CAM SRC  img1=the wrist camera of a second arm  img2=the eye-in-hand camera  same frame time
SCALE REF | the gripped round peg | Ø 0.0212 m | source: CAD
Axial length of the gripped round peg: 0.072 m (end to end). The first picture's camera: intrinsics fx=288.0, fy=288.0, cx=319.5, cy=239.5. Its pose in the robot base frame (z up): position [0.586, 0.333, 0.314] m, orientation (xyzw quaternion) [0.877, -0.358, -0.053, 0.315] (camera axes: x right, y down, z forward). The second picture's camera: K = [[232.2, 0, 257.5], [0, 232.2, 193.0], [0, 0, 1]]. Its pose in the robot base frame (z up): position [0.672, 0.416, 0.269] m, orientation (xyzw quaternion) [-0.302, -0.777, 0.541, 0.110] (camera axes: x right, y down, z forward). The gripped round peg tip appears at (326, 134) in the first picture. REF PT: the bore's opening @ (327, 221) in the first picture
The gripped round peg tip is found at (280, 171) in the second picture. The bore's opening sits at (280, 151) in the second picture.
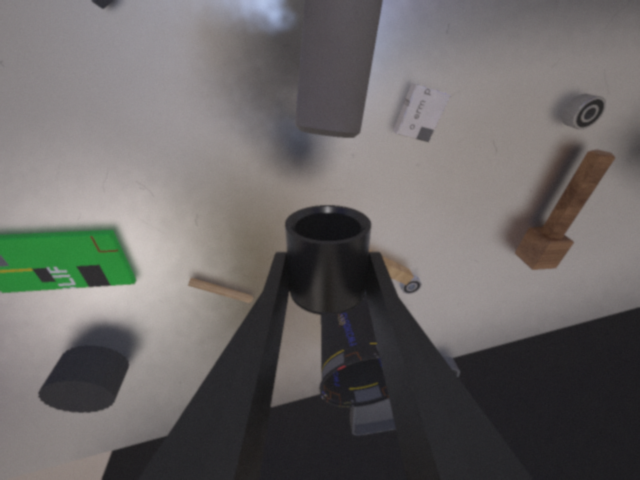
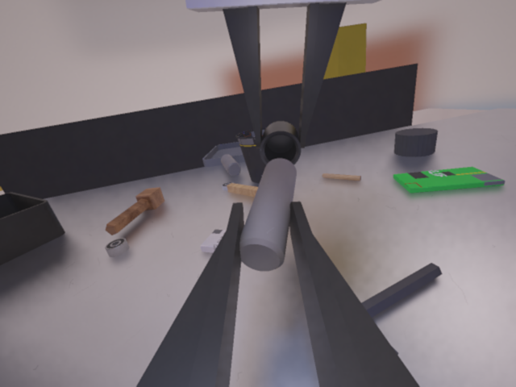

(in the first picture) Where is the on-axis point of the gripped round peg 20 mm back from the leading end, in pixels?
(335, 62)
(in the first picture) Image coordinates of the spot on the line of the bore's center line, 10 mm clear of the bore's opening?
(328, 196)
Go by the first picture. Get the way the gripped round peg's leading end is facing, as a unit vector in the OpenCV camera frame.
[-0.12, 0.91, 0.40]
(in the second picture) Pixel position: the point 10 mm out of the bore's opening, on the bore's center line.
(280, 156)
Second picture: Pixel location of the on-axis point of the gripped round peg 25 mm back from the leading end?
(275, 193)
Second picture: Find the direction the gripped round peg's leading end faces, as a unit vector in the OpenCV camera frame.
[0.21, -0.59, 0.78]
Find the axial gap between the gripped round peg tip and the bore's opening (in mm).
30.5
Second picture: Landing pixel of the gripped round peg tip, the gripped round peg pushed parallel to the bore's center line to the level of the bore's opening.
(280, 154)
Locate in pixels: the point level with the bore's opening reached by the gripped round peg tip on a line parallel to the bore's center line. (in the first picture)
(326, 218)
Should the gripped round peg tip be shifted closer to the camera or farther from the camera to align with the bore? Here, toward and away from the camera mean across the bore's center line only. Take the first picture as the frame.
Closer
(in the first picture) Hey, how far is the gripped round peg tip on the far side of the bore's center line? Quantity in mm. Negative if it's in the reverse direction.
2.7
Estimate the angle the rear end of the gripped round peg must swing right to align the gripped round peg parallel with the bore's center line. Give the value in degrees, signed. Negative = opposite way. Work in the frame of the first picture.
-7
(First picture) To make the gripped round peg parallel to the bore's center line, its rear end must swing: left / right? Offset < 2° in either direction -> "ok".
Left
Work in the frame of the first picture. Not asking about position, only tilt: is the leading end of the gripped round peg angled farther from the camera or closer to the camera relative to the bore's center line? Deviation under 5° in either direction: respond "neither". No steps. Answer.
Closer
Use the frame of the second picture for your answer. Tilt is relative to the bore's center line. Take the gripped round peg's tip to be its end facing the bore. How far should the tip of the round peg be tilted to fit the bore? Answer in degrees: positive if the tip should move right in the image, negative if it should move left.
-7°
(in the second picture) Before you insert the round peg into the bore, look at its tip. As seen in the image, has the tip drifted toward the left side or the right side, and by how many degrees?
The right side, 7 degrees
